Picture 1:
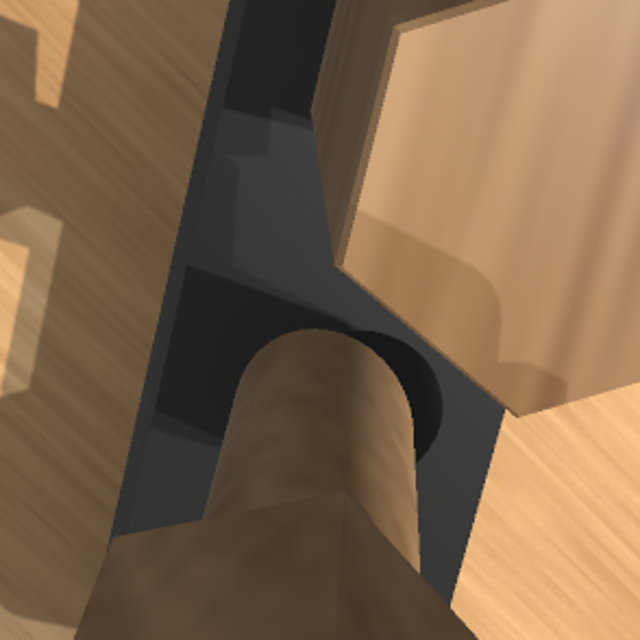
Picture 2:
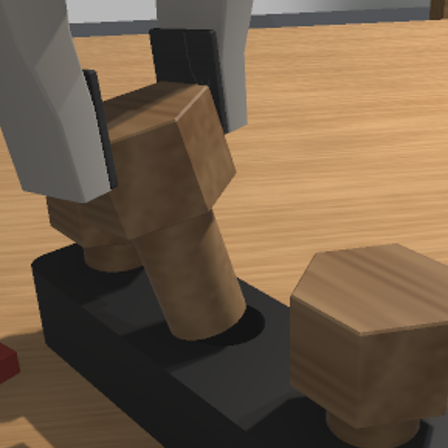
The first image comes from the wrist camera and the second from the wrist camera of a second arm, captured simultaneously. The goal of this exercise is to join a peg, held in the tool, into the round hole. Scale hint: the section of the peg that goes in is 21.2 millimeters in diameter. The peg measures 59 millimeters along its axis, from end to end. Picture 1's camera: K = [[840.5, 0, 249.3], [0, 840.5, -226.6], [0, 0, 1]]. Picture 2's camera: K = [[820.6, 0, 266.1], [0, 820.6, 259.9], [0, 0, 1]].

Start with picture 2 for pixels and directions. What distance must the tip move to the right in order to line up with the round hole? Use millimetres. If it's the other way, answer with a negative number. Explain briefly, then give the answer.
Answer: Tip at [207, 315], round hole at [225, 323]
Gap along the axis ≈ 4.2 mm
Pushed straight in, it lands at [208, 328]
Its miss has a component of 17.8 px to the left
Scale that way ≈ 3.71 px/mm
Offset = 17.8 / 3.71 = 4.8 mm
Answer: 4.8

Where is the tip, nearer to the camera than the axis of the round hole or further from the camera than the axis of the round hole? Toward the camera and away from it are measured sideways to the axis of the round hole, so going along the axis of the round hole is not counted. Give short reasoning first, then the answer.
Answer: Picture 2: tip at [207, 315], round hole at [225, 323]
Picture 1: tip at [322, 423], round hole at [356, 409]
Let g be the gap along the axis, d the offset away from picture 2's camera, and s the offset to the right in picture 2
s ≈ -4.8 mm
In picture 2 it looks 2.4 mm out along the axis: 0.83 g + 0.55 d + 0.01 s = 2.4
In picture 1 it looks -4.2 mm across the axis (right is positive): 0.85 d + 0.53 s = -4.2
Solving: g = 4.2 mm, d = -1.9 mm
Answer: Nearer

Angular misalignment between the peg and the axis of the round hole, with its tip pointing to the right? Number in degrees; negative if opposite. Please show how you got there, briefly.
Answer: Tip at [207, 315]
50 mm back along its center line: [142, 146]
If it were straight, that would be at [196, 137]
The difference has a component of 54.2 px to the left
At about 4.25 px/mm, that's 54.2 / 4.25 = 12.8 mm
Its rear end leans asin(12.8 / 50) = 15° that way, so its tip points to the right
Answer: 15
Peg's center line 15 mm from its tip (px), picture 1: [311, 525]
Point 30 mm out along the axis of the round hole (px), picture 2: [220, 224]
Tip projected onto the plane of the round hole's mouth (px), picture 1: [318, 392]

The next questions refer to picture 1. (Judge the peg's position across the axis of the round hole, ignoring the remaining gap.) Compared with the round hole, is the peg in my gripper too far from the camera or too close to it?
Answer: It's too close to the camera.

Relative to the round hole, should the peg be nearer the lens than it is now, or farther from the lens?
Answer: Farther

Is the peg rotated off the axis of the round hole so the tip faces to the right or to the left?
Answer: Right

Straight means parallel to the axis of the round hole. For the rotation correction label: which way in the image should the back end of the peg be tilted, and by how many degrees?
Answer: Right, 8°

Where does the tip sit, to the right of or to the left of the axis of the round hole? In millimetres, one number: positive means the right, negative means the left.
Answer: -4.3

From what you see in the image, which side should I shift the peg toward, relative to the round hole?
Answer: The right
